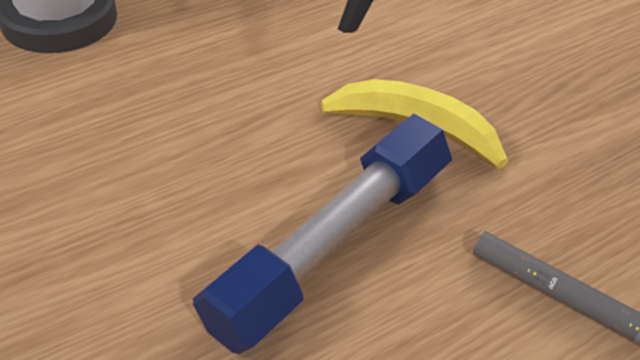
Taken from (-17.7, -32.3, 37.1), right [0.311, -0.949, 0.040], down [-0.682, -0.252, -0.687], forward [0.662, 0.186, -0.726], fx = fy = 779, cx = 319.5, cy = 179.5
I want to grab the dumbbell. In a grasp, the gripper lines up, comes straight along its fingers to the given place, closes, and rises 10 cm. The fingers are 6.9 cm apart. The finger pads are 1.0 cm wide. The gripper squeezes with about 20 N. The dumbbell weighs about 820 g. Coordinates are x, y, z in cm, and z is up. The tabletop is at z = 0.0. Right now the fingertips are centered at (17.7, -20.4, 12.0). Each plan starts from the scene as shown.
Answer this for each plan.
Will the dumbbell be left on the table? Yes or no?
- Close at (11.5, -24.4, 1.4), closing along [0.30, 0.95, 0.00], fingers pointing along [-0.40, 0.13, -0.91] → No
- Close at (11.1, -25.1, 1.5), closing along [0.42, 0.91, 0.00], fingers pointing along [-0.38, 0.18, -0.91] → No
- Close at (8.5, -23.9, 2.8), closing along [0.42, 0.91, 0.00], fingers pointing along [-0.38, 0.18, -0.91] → Yes
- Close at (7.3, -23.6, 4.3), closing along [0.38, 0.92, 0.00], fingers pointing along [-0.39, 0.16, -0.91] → Yes
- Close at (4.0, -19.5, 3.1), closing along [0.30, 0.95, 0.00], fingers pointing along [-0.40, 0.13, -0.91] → Yes
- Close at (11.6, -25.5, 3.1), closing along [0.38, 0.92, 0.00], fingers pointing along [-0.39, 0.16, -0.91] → Yes
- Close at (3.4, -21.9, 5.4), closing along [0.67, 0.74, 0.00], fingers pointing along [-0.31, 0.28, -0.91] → Yes
